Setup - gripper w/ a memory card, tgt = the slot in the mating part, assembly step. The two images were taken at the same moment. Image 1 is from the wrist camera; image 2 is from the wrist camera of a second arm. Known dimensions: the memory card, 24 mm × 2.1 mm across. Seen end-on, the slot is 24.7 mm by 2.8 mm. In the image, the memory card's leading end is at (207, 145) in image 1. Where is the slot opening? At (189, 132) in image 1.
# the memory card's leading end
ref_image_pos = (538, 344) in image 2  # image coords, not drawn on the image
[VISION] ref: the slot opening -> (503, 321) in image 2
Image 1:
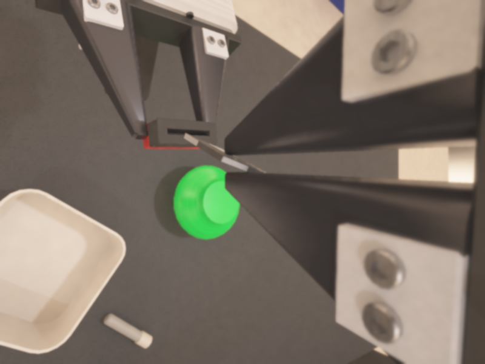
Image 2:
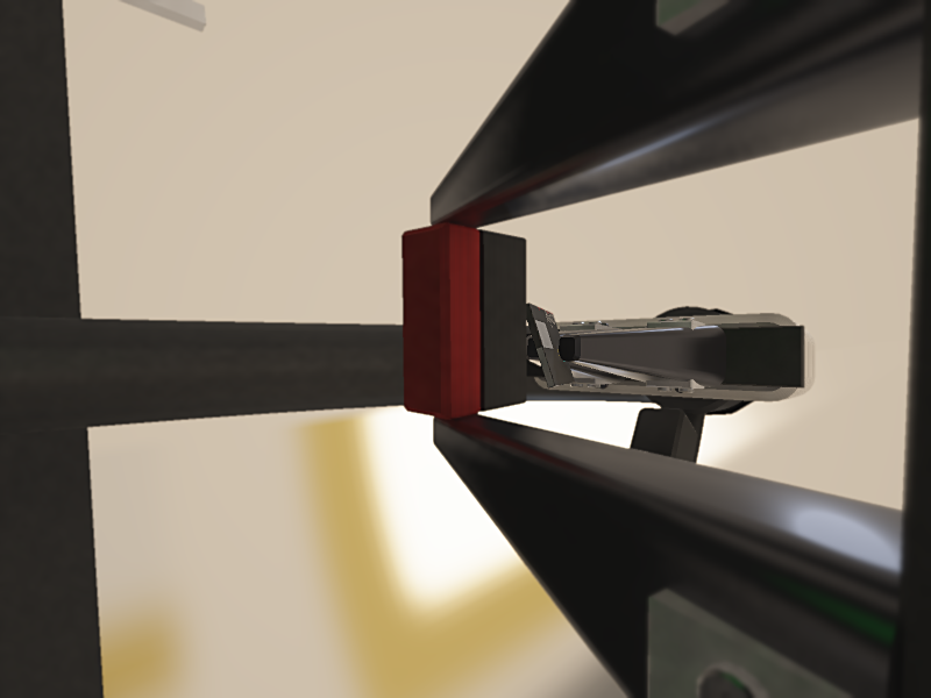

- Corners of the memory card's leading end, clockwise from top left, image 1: (185, 132), (229, 152), (227, 156), (182, 137)
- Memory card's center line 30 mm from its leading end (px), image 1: (246, 167)
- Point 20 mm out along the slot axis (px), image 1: (209, 125)
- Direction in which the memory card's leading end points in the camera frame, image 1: [-0.54, -0.37, 0.76]
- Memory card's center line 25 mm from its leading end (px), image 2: (556, 347)
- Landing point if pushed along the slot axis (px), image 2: (469, 349)
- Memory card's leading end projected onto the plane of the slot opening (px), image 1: (180, 151)
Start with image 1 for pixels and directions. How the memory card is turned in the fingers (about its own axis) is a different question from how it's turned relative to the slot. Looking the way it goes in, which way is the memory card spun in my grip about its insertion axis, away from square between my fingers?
Clockwise
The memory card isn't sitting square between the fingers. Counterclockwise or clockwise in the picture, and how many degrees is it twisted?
Clockwise, 18°
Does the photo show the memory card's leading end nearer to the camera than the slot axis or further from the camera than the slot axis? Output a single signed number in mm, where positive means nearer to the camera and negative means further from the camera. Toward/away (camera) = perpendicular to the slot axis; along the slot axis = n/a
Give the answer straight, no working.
+9
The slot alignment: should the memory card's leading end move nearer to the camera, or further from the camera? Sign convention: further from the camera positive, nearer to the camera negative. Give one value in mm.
+9
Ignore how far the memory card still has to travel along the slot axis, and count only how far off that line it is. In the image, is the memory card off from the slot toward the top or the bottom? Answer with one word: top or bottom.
bottom
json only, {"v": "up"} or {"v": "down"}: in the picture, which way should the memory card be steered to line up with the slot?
{"v": "up"}
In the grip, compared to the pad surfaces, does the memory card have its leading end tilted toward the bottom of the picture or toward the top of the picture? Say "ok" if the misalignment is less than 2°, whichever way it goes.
Up
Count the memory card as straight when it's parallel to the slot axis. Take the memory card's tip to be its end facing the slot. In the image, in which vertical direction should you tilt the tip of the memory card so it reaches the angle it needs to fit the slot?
Down
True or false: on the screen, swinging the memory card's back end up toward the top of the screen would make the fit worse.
False
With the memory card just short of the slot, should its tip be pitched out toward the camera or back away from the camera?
Out toward the camera
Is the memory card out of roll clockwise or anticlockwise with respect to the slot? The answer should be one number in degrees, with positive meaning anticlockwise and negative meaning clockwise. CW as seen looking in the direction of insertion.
-20
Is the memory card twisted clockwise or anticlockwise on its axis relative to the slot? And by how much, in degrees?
Clockwise, 20°
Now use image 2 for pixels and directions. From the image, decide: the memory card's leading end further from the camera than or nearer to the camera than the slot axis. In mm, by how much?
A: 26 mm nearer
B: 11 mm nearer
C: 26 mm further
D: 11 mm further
D
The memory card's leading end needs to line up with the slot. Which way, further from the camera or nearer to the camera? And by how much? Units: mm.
Nearer, 11 mm
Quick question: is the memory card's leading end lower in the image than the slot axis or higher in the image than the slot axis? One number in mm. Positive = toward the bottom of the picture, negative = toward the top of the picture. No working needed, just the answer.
+6
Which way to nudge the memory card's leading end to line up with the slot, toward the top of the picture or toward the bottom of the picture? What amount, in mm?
Up, 6 mm
